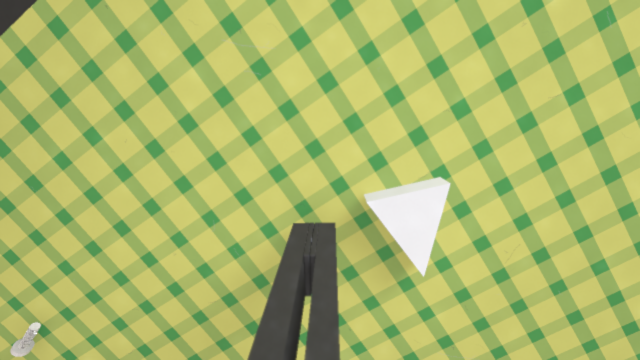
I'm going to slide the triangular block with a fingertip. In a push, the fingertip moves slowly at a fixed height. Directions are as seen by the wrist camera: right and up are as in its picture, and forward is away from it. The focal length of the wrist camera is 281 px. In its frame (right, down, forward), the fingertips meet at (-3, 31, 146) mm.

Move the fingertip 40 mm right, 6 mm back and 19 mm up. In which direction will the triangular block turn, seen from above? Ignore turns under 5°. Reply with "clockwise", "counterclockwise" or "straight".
clockwise

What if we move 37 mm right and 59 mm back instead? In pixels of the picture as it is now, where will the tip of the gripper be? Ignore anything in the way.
(430, 279)

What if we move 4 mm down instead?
(315, 246)

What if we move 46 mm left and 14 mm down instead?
(225, 266)

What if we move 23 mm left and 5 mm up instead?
(270, 230)
